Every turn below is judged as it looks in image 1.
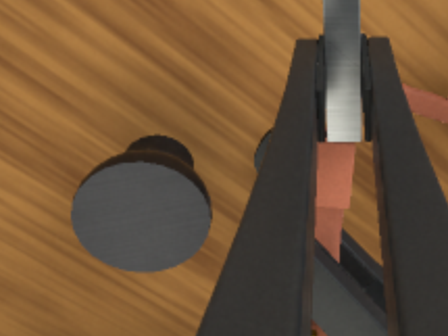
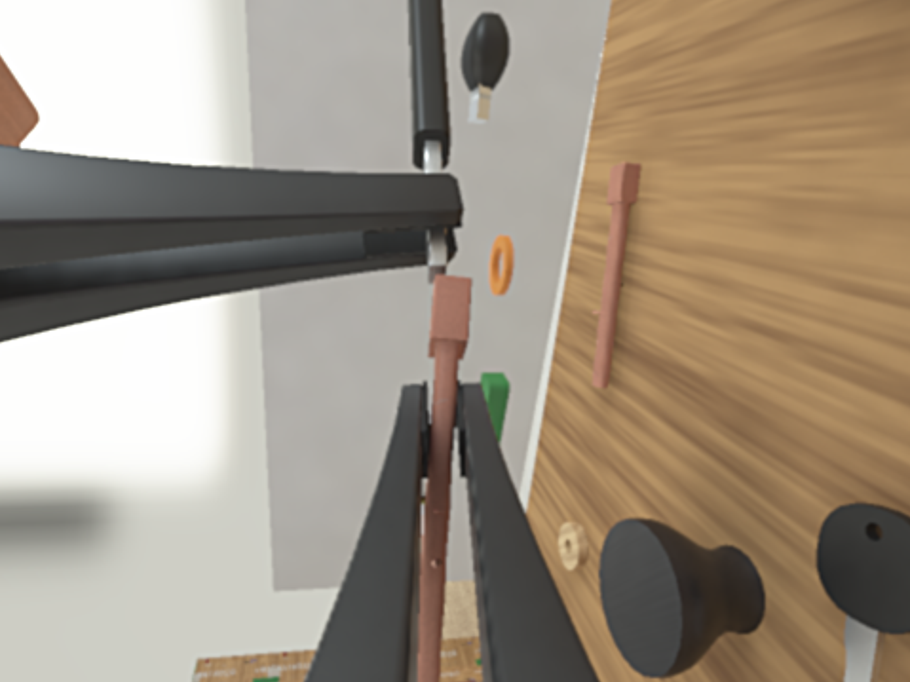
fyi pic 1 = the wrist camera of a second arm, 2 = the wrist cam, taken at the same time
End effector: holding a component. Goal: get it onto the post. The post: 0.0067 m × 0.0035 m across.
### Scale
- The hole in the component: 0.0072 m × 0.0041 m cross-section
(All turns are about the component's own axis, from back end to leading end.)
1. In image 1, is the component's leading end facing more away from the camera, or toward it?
toward

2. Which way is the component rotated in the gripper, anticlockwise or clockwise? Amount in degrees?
anticlockwise, 5 degrees
